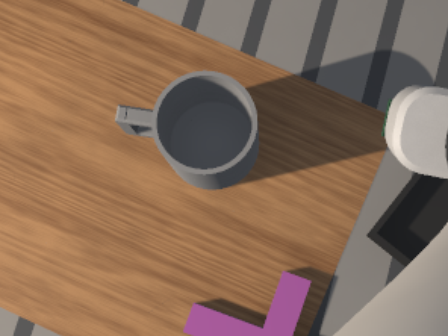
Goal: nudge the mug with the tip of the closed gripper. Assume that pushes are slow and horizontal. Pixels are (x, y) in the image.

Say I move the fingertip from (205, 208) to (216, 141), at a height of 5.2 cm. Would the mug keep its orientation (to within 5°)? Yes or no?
No
